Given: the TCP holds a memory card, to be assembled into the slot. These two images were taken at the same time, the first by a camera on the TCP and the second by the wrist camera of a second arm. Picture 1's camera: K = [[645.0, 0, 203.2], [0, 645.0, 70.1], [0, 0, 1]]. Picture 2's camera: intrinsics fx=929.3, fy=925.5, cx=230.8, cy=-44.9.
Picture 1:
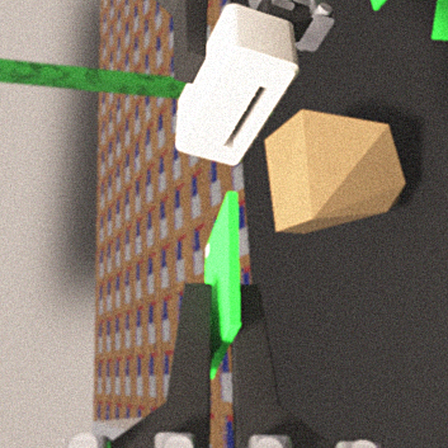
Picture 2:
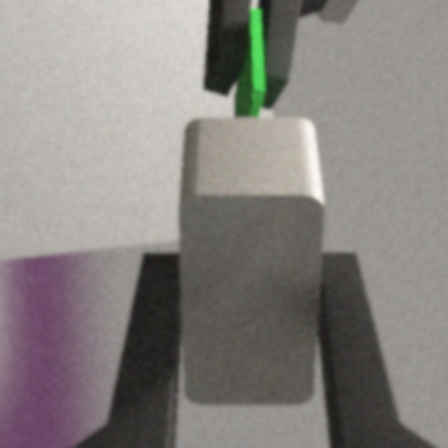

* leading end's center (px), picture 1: (221, 221)
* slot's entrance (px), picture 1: (246, 119)
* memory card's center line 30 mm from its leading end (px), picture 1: (220, 344)
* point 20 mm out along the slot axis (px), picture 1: (248, 178)
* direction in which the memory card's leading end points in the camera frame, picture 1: [0.02, -0.66, 0.75]
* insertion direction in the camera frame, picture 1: [0.02, -0.66, 0.75]
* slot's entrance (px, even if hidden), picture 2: (223, 221)
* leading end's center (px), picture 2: (249, 140)
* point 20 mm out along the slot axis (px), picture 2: (224, 145)
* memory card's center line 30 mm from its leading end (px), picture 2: (246, 58)
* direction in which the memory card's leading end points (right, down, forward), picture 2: [0.00, 0.44, -0.90]
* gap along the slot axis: 30 mm
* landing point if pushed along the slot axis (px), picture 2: (252, 251)
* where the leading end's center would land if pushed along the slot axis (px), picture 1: (221, 130)
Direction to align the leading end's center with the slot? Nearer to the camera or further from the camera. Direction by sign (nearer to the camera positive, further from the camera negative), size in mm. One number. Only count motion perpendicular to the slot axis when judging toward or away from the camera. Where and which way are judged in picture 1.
4
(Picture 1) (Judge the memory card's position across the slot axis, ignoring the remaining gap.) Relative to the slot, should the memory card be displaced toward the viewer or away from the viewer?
Toward the viewer
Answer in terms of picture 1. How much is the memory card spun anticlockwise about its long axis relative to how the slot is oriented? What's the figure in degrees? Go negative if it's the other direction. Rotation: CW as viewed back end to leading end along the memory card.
9
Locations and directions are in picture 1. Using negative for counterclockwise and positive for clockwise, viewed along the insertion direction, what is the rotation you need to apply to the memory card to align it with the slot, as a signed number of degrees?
+9°
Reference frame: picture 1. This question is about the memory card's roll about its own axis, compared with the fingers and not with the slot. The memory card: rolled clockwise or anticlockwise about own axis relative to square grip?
clockwise
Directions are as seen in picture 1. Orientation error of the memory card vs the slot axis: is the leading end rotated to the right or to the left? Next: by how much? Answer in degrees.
0°
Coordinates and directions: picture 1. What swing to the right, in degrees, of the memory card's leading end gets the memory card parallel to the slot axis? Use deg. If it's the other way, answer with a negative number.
0
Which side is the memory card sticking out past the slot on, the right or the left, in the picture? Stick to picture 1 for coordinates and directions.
left
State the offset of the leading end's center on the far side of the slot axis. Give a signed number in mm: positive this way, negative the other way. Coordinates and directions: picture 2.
6
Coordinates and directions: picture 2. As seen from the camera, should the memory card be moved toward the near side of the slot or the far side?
near
